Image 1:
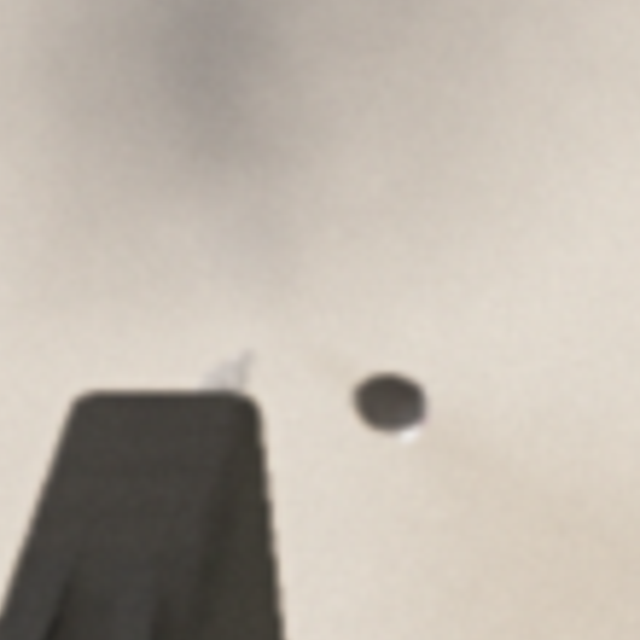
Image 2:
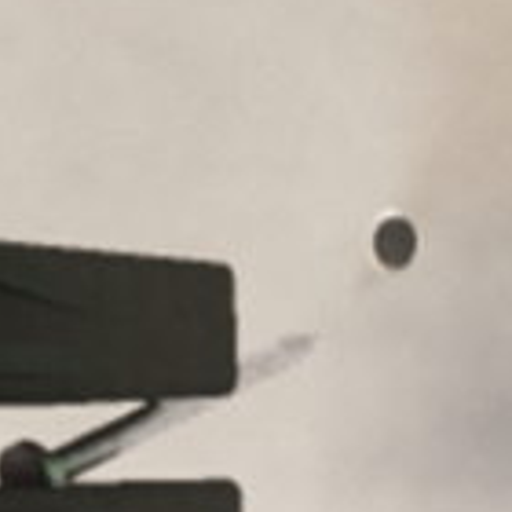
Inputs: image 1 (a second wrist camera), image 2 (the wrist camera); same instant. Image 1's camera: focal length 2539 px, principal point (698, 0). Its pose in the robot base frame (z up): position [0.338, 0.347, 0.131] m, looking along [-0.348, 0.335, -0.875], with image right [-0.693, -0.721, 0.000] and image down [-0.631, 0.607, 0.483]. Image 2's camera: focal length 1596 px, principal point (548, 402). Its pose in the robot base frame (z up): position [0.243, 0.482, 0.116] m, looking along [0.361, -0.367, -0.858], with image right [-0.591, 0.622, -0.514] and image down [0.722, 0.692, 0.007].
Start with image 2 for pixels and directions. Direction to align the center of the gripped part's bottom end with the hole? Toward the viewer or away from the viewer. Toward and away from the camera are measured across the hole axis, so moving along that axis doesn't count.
toward
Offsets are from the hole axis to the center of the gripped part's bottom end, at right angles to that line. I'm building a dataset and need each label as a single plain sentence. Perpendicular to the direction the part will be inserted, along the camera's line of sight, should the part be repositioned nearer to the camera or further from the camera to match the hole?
It should be repositioned nearer to the camera.
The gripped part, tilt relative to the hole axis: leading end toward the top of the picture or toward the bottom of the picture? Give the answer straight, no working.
up
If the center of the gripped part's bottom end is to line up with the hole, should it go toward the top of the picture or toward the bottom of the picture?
up
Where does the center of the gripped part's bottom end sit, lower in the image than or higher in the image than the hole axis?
lower
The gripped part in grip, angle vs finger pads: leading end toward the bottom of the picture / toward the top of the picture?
up
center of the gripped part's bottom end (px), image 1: (254, 349)
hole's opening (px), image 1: (390, 407)
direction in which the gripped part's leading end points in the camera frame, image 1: [0.33, -0.44, 0.83]
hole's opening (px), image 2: (391, 242)
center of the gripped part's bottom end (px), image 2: (321, 334)
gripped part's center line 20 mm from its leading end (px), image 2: (143, 423)
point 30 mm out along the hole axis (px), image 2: (96, 203)
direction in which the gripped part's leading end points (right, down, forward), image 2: [0.49, -0.34, 0.81]
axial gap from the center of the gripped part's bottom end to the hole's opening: 0.0020 m
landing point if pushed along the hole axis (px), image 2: (337, 335)
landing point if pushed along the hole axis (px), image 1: (260, 326)
